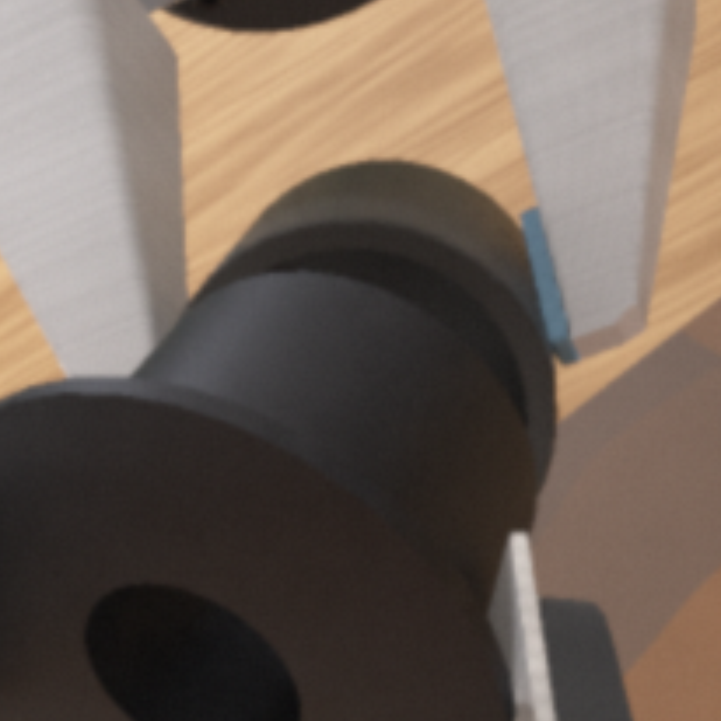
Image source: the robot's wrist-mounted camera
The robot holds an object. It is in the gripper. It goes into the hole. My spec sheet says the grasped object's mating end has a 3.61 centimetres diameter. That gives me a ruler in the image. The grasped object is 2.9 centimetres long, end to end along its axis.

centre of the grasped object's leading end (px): (335, 463)
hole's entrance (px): (352, 424)
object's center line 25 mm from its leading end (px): (211, 647)
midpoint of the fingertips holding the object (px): (226, 625)
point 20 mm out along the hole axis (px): (329, 492)
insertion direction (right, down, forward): [0.16, -0.48, 0.86]
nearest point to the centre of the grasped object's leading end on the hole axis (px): (312, 543)
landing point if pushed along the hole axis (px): (372, 356)
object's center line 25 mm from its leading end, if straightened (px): (292, 587)

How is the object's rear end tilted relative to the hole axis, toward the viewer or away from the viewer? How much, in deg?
away, 19°

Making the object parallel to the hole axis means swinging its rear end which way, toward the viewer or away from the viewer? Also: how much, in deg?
toward, 19°

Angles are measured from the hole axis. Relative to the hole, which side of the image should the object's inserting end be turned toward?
Left

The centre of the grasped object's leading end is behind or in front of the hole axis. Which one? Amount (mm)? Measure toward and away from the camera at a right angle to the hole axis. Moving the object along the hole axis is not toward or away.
in front, 8.0 mm

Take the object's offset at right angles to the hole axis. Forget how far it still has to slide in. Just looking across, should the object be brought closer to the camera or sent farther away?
farther away
